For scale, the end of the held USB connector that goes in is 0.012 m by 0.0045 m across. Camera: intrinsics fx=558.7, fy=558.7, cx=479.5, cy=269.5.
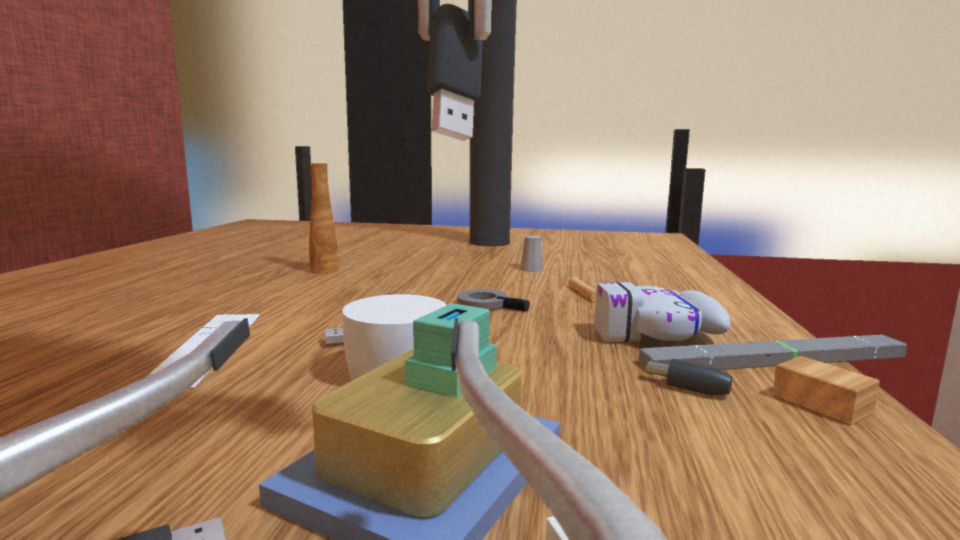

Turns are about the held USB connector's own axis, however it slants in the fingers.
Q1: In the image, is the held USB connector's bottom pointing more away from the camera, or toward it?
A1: toward
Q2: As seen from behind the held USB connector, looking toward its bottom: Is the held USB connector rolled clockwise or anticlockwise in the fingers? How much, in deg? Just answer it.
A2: clockwise, 29 degrees
